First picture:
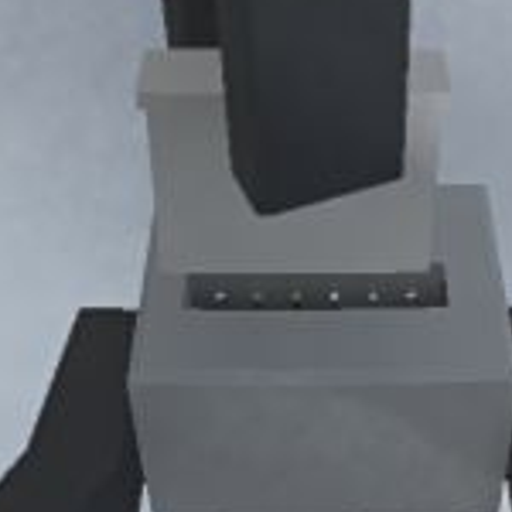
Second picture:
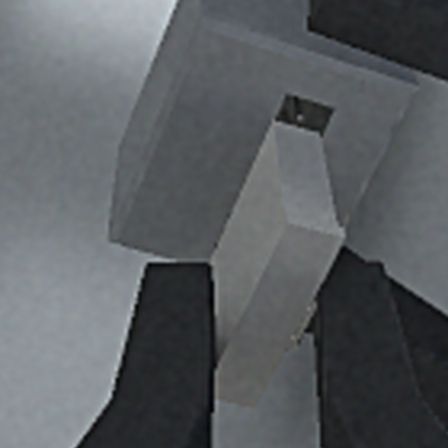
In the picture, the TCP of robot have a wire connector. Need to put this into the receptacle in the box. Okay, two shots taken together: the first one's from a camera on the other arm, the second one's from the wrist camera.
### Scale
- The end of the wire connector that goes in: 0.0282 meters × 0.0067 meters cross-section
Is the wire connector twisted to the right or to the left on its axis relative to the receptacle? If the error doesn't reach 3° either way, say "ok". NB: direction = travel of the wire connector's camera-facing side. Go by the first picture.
ok
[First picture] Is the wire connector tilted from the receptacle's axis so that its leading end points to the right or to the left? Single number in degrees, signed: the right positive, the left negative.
-1
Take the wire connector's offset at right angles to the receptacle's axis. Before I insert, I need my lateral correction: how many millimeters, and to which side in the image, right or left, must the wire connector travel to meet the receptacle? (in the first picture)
2.1 mm, right
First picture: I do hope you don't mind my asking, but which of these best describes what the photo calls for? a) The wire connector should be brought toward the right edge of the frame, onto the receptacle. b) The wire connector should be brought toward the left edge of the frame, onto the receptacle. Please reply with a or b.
a
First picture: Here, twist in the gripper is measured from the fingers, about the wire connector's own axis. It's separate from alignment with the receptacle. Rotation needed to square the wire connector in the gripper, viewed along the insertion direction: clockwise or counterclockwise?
Counterclockwise
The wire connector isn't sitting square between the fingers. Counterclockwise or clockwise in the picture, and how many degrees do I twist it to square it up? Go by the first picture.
Counterclockwise, 21°
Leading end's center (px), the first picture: [295, 253]
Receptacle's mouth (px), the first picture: [315, 286]
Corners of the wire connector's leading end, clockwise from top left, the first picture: [167, 231], [423, 231], [428, 273], [162, 274]
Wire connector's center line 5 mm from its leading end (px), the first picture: [294, 219]
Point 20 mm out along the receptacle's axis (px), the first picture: [313, 143]
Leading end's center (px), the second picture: [259, 207]
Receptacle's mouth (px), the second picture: [272, 182]
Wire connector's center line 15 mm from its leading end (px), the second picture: [265, 274]
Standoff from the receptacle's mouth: 3.8 mm
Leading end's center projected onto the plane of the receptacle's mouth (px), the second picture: [258, 191]
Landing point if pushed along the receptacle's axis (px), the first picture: [295, 278]
